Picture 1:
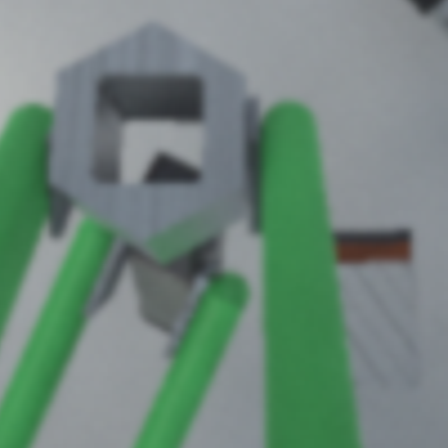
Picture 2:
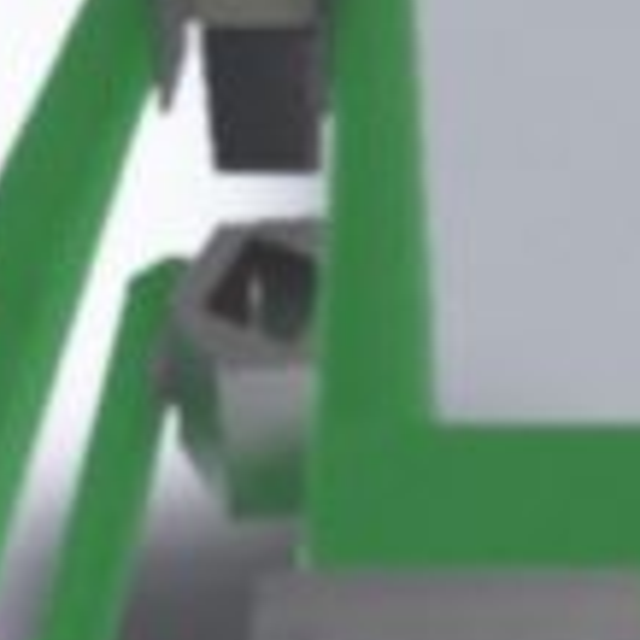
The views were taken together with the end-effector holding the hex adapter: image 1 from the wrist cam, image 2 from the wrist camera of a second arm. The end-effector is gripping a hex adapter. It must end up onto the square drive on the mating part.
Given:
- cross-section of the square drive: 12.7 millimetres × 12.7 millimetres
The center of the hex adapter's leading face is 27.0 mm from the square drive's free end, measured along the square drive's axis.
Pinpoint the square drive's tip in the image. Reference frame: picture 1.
(174, 197)
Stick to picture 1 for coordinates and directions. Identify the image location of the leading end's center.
(167, 168)
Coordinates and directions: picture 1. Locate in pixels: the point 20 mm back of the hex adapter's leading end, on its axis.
(155, 143)
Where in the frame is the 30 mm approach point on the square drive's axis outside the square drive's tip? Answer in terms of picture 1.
(170, 143)
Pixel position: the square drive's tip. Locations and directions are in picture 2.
(269, 138)
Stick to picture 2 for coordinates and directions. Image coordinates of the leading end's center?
(270, 288)
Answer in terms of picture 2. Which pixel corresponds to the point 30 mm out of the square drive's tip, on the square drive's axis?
(279, 283)
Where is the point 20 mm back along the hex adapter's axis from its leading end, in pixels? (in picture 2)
(274, 389)
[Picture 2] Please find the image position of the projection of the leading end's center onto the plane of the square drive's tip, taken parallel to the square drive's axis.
(261, 157)
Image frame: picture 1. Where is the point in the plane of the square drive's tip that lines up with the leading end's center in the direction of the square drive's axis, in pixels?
(171, 214)
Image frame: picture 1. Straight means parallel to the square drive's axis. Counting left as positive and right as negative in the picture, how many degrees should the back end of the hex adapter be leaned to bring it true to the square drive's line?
-3°
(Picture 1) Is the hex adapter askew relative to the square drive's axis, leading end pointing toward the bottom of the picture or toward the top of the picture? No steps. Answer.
up
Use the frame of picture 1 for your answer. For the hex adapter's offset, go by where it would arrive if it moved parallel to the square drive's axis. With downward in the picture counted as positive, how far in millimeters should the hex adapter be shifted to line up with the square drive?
-3 mm
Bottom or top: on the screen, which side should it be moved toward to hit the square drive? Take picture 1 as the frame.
top
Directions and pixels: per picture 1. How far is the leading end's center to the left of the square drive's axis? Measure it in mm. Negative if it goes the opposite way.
0
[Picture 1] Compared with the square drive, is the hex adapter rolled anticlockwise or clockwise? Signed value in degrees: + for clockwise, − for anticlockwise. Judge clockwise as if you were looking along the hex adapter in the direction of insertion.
-25
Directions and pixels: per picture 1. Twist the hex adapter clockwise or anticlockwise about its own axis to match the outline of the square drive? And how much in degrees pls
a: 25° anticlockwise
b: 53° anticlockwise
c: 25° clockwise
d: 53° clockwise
c
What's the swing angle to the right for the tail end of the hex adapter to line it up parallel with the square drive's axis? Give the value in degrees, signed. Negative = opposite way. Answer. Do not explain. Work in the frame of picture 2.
1
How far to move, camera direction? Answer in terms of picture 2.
2 mm away from the camera.
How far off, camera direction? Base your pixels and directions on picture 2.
2 mm too close to the camera.
